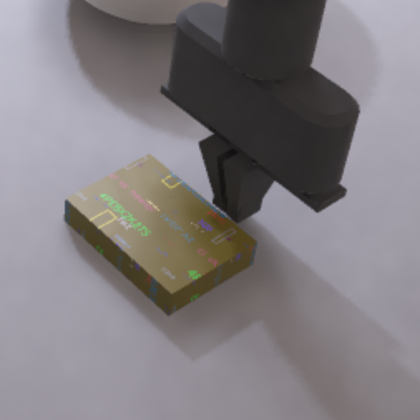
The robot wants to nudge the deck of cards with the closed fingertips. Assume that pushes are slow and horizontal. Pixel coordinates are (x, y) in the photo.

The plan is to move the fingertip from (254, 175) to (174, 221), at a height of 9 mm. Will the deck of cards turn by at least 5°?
No.
